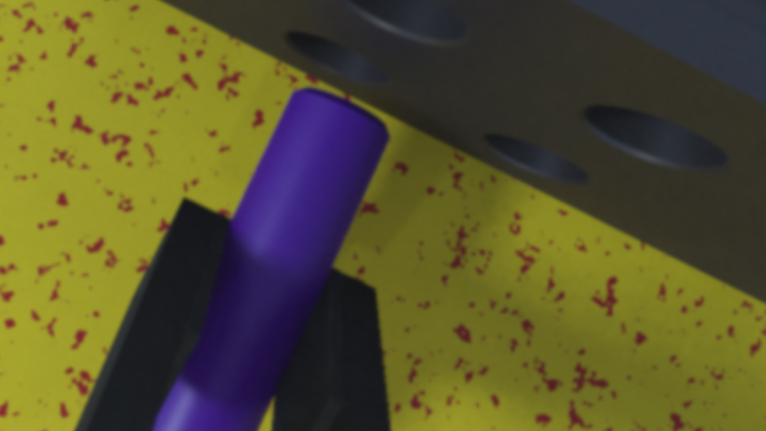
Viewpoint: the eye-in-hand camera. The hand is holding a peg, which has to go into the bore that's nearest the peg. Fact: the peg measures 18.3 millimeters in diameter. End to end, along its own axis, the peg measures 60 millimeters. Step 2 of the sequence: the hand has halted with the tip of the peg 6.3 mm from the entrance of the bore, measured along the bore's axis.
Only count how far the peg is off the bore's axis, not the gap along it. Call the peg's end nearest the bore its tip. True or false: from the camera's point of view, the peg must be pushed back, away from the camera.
False

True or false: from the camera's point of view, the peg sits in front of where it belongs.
False

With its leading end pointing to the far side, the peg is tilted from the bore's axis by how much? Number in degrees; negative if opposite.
-1

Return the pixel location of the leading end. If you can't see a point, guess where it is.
(344, 107)

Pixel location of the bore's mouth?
(336, 60)

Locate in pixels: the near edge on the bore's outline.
(342, 46)

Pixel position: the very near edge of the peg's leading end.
(349, 100)

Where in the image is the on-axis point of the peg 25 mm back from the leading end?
(281, 244)

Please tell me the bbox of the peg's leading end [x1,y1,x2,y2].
[304, 86, 385, 127]

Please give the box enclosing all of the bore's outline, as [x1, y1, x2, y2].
[286, 32, 387, 86]

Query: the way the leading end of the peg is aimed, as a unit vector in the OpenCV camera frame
[0.42, -0.88, 0.22]

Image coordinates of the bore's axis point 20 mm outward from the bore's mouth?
(285, 167)

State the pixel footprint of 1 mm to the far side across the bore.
1.4

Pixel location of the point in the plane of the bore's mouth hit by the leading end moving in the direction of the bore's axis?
(360, 74)

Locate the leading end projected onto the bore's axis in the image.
(321, 93)

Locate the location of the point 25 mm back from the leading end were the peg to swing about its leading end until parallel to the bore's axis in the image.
(281, 244)
